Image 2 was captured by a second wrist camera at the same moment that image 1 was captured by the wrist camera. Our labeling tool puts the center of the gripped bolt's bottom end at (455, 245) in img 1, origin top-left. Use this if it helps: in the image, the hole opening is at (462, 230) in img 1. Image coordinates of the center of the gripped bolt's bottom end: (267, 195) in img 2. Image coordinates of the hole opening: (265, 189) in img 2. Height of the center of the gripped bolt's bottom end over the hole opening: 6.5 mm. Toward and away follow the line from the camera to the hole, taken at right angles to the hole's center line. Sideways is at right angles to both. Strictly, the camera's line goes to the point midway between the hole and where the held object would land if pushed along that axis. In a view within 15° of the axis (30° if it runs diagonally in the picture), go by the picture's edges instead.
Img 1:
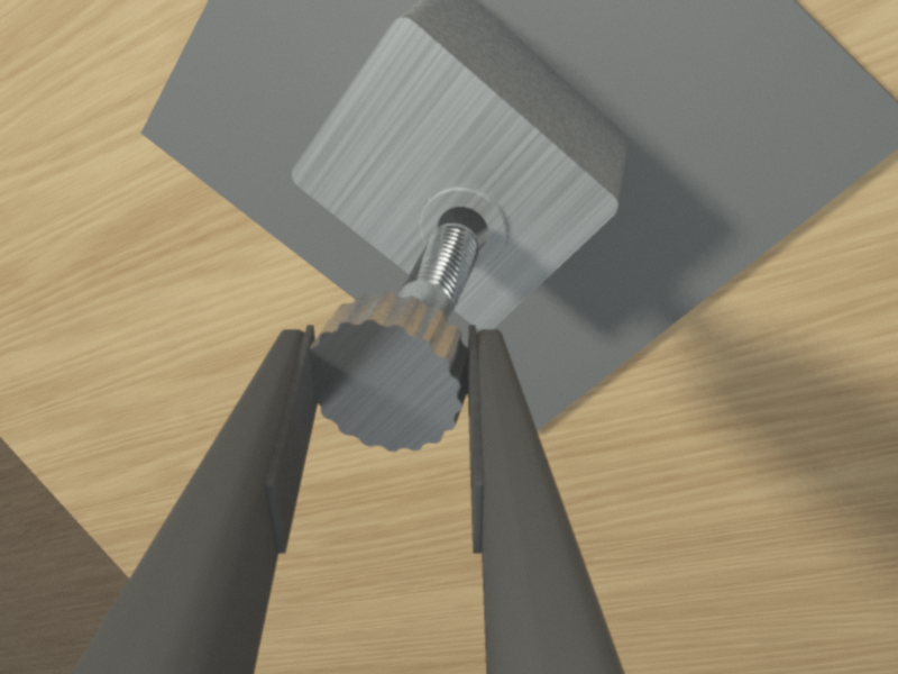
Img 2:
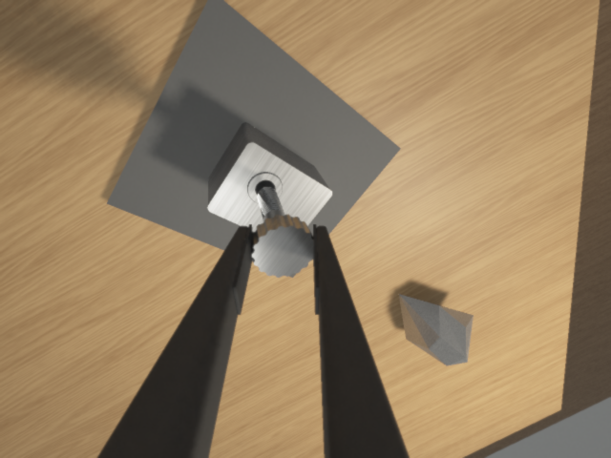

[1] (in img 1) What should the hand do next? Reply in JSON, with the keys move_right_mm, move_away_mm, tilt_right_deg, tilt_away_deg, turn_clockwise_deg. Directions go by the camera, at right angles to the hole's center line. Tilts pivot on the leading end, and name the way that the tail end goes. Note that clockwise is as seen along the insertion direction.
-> {"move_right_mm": 0.0, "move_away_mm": 0.0, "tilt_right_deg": 0, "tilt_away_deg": 0, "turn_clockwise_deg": 0}
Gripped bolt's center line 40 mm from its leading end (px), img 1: (393, 365)
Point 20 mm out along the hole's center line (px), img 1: (437, 280)
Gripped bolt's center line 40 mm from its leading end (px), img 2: (282, 243)
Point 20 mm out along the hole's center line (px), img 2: (271, 209)
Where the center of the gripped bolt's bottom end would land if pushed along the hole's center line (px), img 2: (265, 189)
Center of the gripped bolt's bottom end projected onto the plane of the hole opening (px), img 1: (462, 230)
